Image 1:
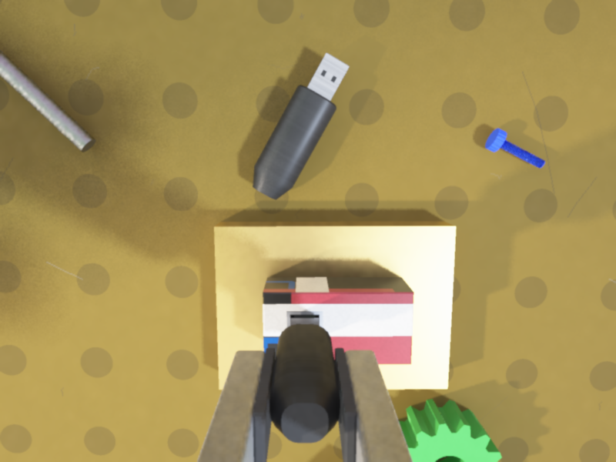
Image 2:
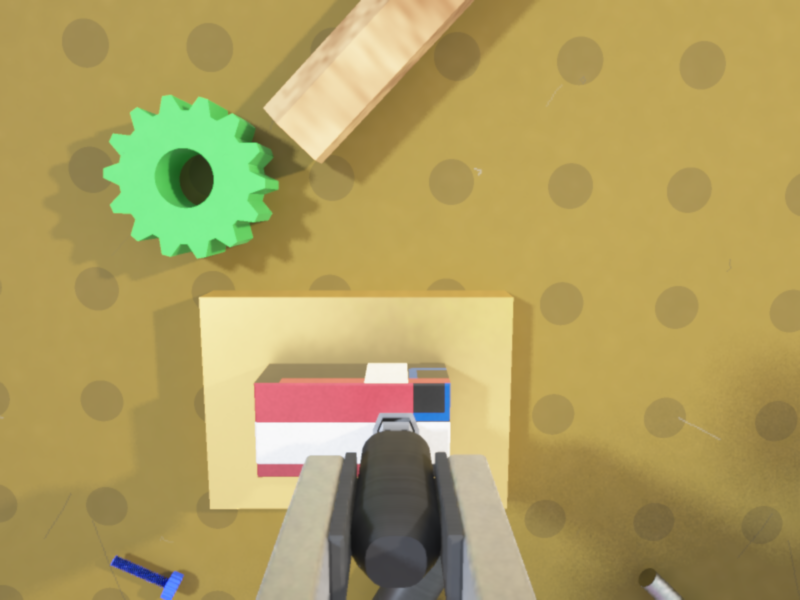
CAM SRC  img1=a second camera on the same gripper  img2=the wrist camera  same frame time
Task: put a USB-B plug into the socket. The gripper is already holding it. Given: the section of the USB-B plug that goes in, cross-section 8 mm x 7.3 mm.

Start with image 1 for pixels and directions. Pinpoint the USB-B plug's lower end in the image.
(304, 330)
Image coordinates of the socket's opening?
(304, 327)
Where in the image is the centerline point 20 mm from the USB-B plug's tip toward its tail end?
(304, 360)
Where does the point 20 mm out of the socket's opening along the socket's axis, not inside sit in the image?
(305, 356)
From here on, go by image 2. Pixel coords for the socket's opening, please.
(396, 434)
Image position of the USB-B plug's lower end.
(395, 437)
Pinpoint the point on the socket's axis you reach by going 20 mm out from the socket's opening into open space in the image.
(395, 473)
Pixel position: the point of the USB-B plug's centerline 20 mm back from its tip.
(395, 478)
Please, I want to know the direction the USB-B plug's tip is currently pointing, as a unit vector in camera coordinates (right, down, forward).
[-0.01, -0.16, 0.99]
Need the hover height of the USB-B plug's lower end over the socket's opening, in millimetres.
2.0
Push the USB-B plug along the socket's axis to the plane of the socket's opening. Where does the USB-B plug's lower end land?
(395, 433)
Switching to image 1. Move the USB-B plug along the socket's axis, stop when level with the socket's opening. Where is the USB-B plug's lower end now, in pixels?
(304, 327)
